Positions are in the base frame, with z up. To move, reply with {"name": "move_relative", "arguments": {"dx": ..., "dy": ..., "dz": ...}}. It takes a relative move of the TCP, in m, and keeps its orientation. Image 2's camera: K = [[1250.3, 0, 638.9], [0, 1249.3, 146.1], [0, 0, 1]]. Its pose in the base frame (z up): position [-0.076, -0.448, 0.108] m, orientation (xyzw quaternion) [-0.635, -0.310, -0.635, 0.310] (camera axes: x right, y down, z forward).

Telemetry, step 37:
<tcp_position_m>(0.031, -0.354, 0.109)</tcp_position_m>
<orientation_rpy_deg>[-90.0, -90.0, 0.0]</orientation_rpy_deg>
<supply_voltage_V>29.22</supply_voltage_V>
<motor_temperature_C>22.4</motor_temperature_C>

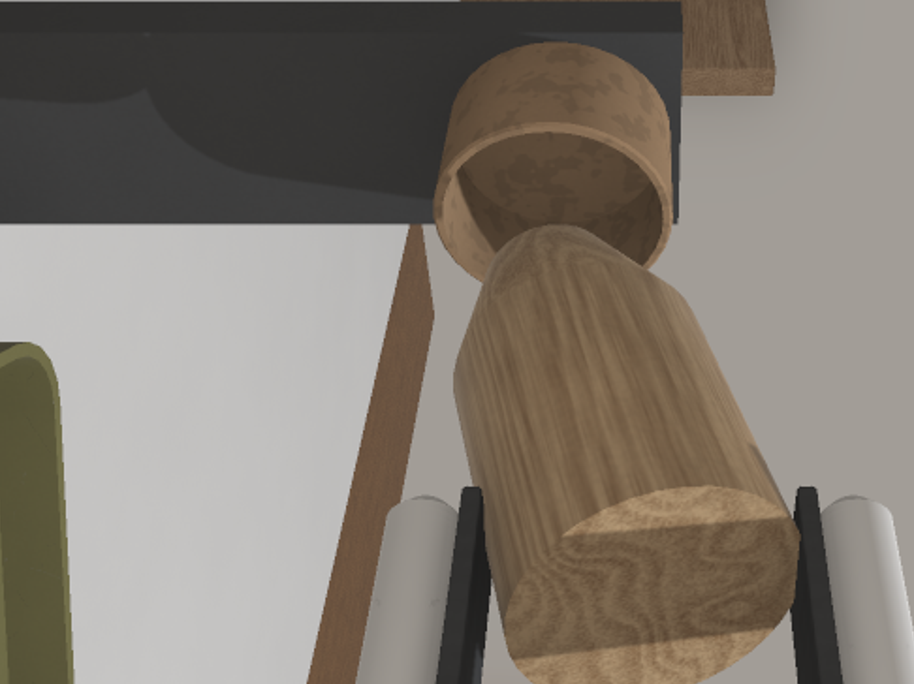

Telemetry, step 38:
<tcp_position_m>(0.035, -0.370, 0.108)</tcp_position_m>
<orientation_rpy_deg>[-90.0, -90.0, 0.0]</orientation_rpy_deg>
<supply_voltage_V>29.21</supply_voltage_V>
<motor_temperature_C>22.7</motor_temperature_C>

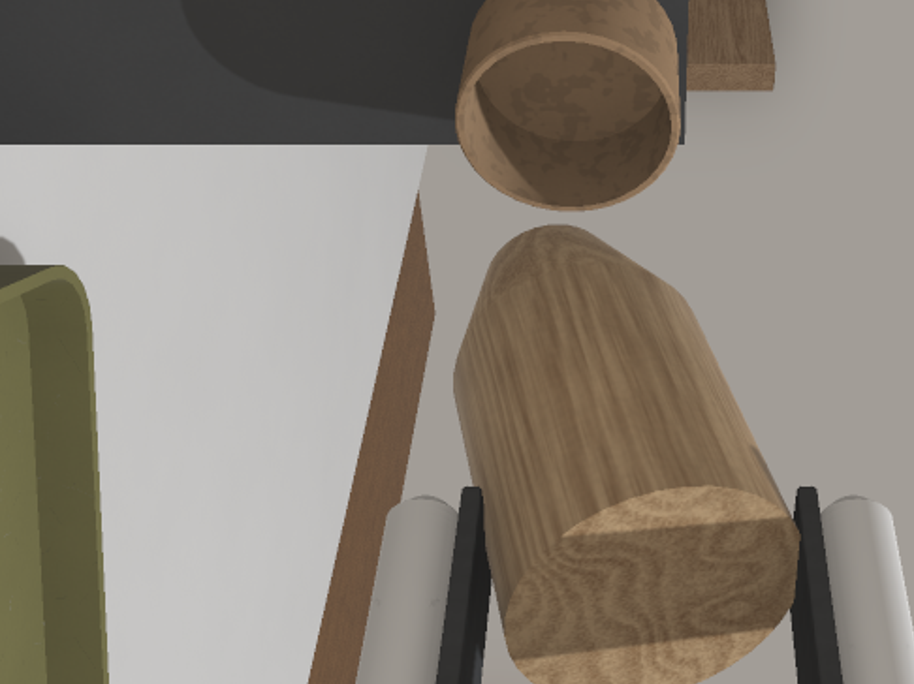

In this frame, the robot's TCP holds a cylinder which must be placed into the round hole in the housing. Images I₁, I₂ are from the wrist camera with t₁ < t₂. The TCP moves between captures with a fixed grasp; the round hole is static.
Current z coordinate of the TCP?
0.108
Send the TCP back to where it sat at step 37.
{"name": "move_relative", "arguments": {"dx": -0.004, "dy": 0.016, "dz": 0.001}}
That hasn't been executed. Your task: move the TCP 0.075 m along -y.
{"name": "move_relative", "arguments": {"dx": 0.000, "dy": -0.075, "dz": 0.000}}
